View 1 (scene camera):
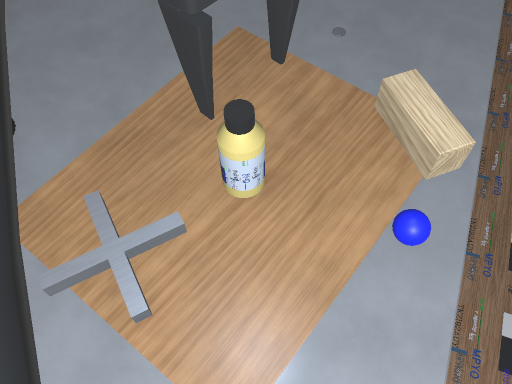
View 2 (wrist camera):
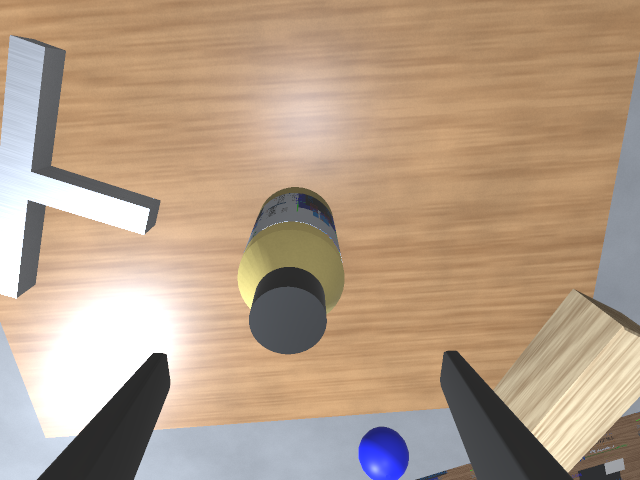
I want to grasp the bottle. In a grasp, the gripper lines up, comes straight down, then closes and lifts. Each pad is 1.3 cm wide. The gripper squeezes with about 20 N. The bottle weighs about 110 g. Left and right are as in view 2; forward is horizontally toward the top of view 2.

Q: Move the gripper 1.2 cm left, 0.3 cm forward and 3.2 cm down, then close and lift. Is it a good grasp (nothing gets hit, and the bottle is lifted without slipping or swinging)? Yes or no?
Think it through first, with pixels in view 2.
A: Open fingertips: (161, 308) and (384, 307)
Their height above the table: 10.5 cm
Way in: clear.
The fingers overlap it by 0.7 cm from their tips.
Width at the pads: 2.7 cm
Once gripped, the pads press on it head-on.
Weight: about 110 g
Center of mass: (293, 254), 0.2 cm horizontally from the middle of where it's gripped
The pads can hold that.
Answer: Yes
